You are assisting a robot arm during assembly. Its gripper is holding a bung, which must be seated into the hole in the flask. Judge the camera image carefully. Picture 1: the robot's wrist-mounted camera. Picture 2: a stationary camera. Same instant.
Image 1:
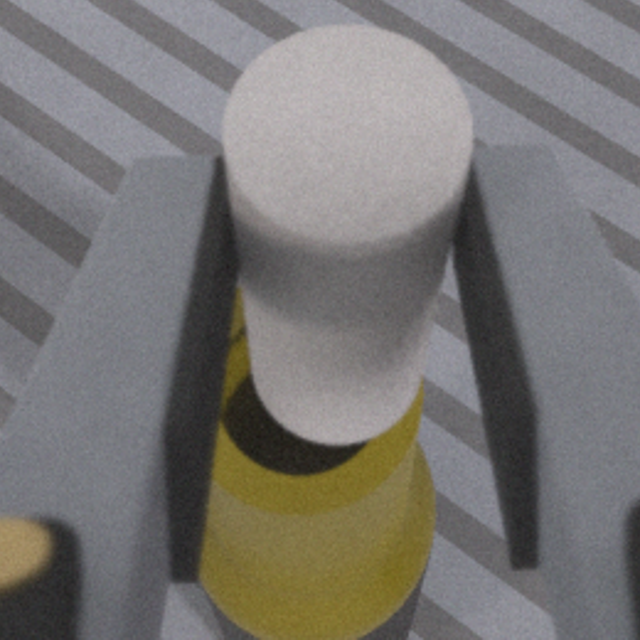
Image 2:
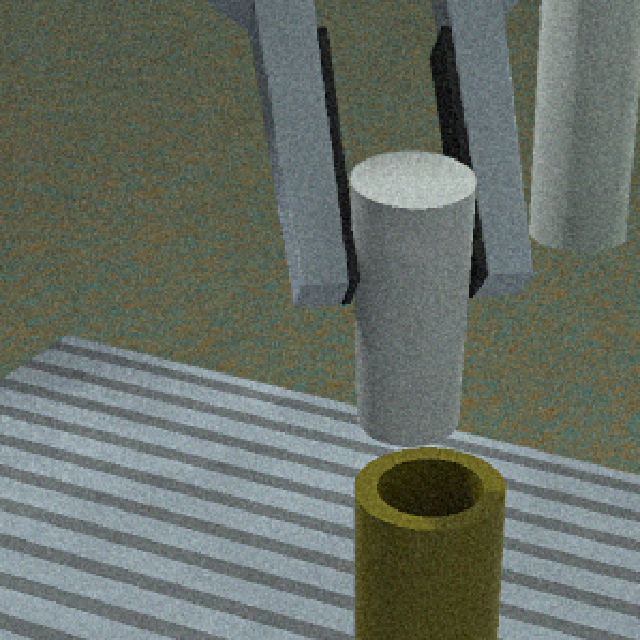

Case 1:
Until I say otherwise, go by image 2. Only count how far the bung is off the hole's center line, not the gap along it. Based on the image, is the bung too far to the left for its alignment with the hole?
Yes
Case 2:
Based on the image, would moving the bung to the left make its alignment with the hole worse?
Yes
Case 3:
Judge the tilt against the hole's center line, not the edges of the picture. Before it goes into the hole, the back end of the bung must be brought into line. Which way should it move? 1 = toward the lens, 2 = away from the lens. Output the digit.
2
